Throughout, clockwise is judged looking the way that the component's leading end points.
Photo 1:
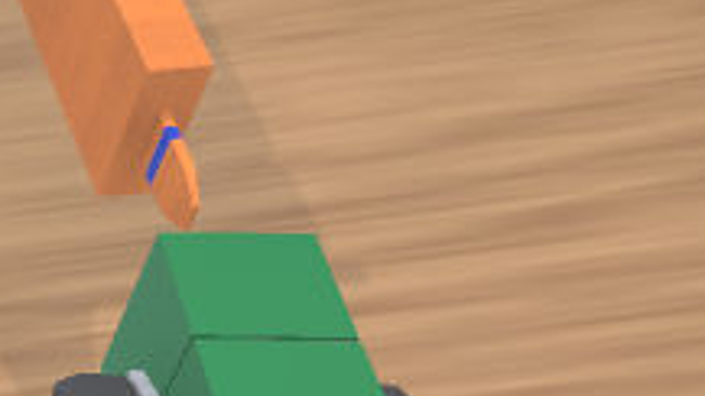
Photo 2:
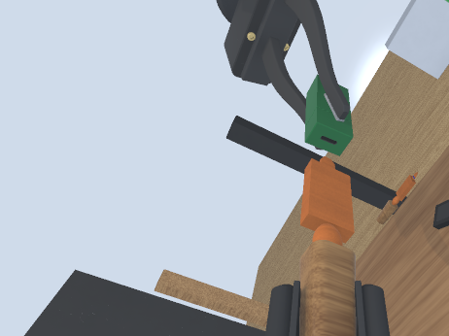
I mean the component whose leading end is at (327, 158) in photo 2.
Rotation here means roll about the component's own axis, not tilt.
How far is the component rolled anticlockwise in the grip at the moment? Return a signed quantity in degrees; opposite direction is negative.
-29

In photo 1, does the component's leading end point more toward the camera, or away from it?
Toward
